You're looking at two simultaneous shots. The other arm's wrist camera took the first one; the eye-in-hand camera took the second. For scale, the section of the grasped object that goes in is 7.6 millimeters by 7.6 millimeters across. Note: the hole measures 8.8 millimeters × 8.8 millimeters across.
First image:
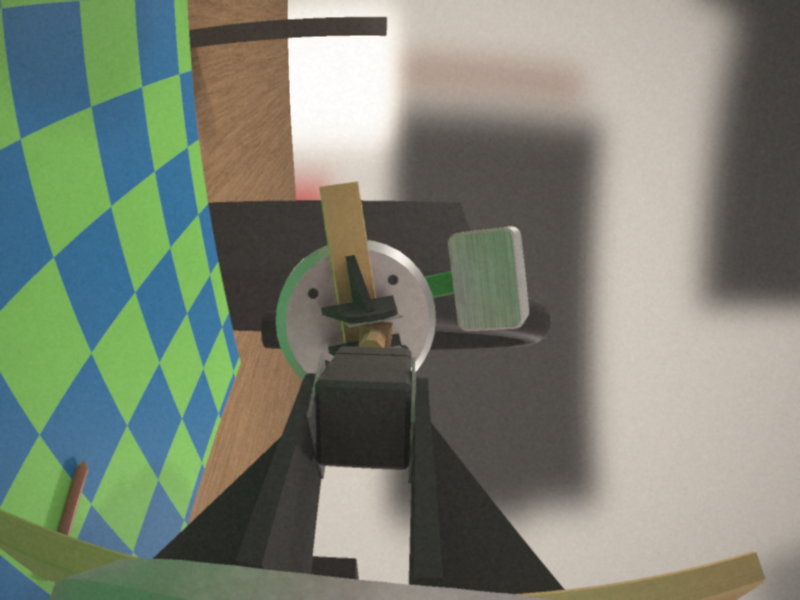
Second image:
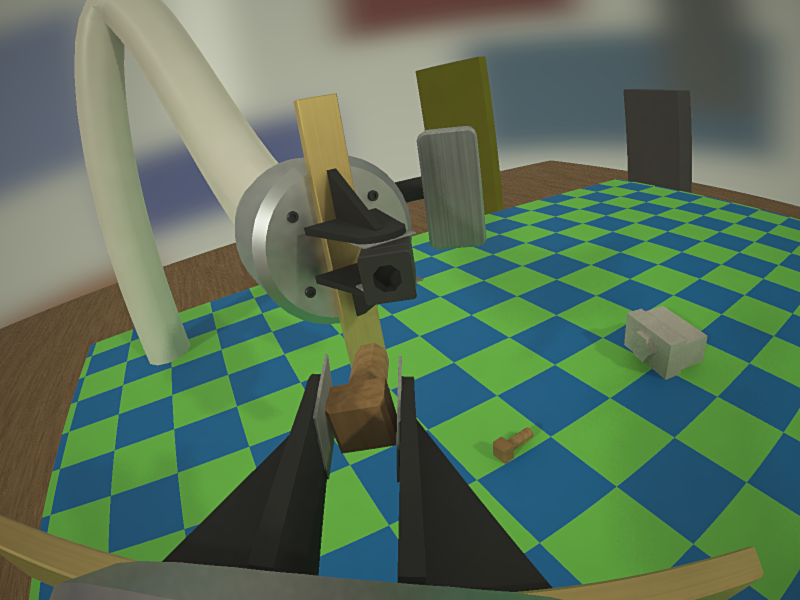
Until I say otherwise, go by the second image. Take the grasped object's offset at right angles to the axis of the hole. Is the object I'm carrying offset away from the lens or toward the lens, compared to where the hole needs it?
It's offset away from the lens.

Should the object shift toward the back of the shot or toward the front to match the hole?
Toward the front

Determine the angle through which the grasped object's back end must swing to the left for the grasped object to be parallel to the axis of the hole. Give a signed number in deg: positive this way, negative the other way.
0

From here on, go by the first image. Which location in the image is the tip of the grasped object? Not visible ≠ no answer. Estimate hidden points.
(370, 351)

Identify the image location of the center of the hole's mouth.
(374, 381)

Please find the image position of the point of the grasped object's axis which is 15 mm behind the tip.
(374, 342)

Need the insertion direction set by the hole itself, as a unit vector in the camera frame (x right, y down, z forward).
[-0.02, 0.11, -0.99]

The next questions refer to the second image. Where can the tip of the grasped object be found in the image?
(371, 357)

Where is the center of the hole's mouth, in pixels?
(387, 278)

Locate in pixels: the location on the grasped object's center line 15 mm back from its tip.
(366, 393)

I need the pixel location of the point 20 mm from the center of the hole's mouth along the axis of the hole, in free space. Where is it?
(383, 303)

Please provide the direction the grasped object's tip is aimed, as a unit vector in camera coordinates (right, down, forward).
[0.02, -0.38, 0.92]

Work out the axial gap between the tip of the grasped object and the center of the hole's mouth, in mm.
42.0 mm

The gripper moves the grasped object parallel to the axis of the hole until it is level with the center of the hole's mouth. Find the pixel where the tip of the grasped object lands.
(381, 292)

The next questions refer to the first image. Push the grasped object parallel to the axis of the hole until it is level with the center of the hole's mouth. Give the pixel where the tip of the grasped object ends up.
(355, 391)
